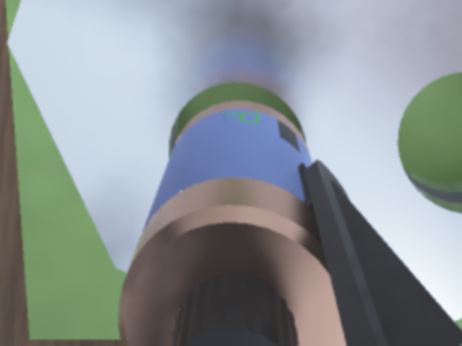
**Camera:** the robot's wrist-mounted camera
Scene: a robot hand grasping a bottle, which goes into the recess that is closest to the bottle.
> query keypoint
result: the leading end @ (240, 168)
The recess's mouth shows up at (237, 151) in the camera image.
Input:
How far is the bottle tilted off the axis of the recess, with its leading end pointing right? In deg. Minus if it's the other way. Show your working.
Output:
Leading end at (240, 168)
50 mm back along its center line: (237, 284)
If it were straight, that would be at (237, 284)
The difference has a component of 0.2 px right
At about 4.7 px/mm, that's 0.2 / 4.7 = 0.0 mm
Its rear end leans asin(0.0 / 50) = 0° that way
Answer: 0
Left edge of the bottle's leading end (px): (177, 164)
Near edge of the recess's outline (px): (240, 82)
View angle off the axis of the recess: 25°
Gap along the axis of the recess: 10.4 mm
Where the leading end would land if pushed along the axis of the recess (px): (241, 154)
